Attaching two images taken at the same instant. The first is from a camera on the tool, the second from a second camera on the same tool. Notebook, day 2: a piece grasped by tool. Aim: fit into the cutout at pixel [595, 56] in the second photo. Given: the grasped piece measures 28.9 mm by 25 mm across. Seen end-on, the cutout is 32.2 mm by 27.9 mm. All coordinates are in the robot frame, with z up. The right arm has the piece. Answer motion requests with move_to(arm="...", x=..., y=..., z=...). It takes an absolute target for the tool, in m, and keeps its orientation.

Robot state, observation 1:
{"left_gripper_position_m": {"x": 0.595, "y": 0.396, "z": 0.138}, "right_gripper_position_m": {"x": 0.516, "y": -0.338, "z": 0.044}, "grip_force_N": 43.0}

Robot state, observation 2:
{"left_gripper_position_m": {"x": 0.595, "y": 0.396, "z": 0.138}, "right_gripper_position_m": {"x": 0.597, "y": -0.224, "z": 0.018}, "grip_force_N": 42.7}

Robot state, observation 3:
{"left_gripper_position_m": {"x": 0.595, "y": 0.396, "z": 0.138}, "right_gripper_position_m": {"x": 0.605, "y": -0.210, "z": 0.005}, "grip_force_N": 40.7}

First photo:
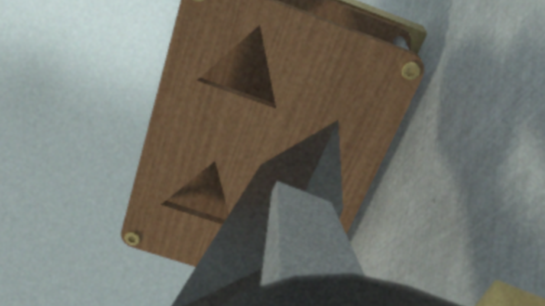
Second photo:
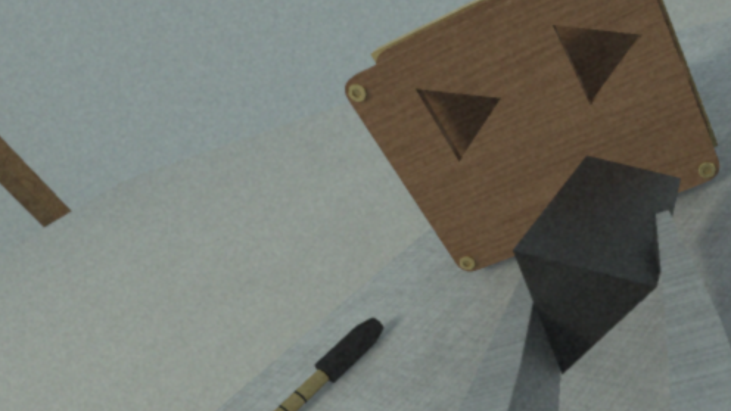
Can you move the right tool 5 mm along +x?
move_to(arm="right", x=0.610, y=-0.210, z=0.005)
